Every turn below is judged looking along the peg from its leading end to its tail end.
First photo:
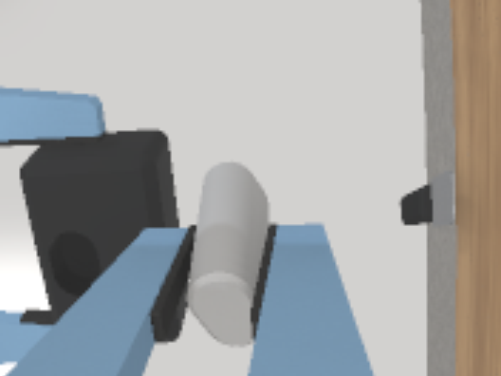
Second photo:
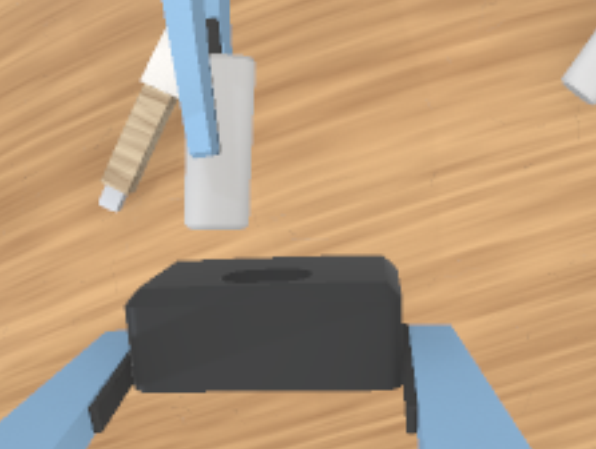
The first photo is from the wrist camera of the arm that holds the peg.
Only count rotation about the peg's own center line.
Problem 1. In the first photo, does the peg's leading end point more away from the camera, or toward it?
Away
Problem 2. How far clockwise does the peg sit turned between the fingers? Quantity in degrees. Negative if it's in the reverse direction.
27
